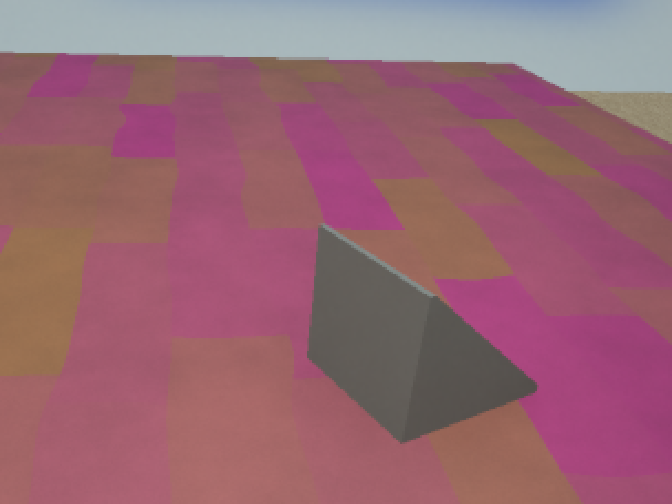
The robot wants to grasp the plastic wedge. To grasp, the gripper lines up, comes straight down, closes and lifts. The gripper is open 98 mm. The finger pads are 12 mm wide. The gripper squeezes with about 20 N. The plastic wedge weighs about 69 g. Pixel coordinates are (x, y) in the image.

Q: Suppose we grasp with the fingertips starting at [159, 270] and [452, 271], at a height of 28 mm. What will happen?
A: It slips out of the fingers as they lift.
